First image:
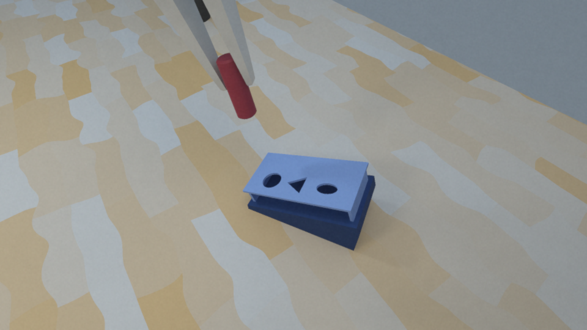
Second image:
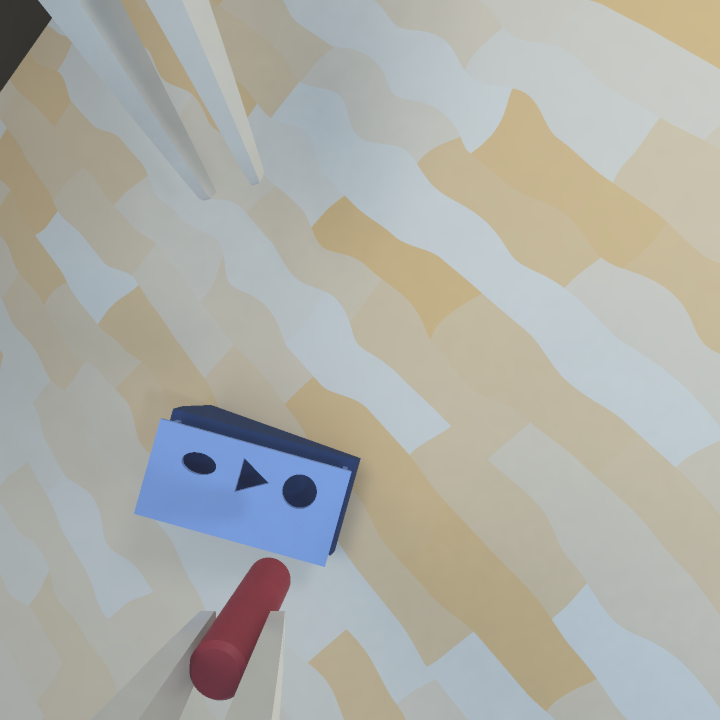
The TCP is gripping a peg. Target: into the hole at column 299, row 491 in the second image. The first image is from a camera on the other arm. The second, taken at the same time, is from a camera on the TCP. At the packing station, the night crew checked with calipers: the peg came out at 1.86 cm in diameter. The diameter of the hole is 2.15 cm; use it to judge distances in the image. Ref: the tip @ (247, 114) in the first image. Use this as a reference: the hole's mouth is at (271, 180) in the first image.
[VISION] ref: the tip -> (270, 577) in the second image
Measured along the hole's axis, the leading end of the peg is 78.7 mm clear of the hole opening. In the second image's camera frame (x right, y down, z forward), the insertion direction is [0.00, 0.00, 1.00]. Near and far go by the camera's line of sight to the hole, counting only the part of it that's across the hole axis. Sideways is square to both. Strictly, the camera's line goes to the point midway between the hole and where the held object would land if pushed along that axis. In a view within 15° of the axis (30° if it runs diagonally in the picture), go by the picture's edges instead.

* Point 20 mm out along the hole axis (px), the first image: (265, 167)
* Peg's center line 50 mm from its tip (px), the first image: (228, 63)
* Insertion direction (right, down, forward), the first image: [0.29, 0.69, 0.66]
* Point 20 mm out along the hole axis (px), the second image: (294, 502)
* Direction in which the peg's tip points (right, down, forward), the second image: [0.10, -0.01, 1.00]
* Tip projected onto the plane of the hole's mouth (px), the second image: (296, 510)
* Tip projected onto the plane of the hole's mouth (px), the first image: (275, 172)

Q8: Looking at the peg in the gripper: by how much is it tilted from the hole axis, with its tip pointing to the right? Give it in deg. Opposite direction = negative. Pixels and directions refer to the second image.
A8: 4.8

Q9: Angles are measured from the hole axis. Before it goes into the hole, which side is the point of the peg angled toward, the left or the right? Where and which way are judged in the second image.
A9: It's angled toward the right.

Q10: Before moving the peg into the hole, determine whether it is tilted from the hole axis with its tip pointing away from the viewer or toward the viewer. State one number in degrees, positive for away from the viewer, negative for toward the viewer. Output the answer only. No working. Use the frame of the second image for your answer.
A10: -2.8

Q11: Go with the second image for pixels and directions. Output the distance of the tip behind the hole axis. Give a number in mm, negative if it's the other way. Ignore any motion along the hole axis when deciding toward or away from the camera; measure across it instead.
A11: 11.6

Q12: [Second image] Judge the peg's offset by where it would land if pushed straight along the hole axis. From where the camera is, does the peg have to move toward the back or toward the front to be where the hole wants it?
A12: front

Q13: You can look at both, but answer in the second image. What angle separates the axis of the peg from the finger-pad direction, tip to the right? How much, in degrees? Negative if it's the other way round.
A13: 5.5

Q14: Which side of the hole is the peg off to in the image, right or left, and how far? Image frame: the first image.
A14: Right, 7.5 mm

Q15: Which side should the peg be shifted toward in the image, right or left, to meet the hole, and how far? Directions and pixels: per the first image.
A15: Left, 7.5 mm
